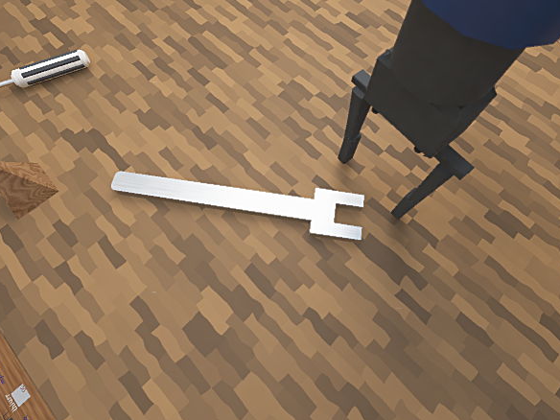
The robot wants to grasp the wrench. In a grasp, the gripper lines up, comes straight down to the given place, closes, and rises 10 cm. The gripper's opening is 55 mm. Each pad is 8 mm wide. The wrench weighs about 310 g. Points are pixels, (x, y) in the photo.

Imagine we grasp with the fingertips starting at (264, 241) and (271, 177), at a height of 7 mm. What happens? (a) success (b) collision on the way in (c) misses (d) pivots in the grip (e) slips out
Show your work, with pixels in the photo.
Way in: clear.
The fingers overlap it by 3 mm from their tips.
Width at the pads: 17 mm
Once gripped, the pads press on it about 5° from head-on.
Weight: about 310 g
Center of mass: (247, 201), 18 mm horizontally from the middle of where it's gripped
The pads can hold that.
Answer: a
